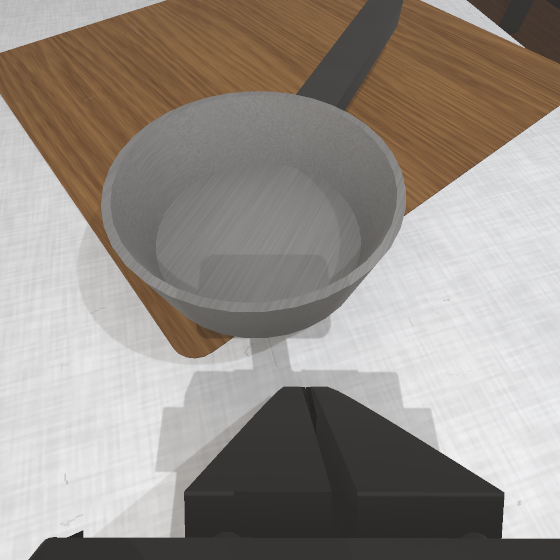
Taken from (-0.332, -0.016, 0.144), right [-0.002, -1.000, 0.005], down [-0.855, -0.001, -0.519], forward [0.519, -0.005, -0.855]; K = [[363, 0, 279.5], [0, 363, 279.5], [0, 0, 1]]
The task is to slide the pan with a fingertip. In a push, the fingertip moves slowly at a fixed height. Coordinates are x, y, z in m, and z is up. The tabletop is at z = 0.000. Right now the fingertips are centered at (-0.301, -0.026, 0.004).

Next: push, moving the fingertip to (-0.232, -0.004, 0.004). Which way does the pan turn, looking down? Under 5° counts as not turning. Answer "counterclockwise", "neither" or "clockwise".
clockwise

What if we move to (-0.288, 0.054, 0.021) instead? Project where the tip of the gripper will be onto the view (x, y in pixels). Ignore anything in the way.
(81, 355)

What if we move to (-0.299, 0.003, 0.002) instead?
(229, 397)

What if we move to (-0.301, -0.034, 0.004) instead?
(327, 402)
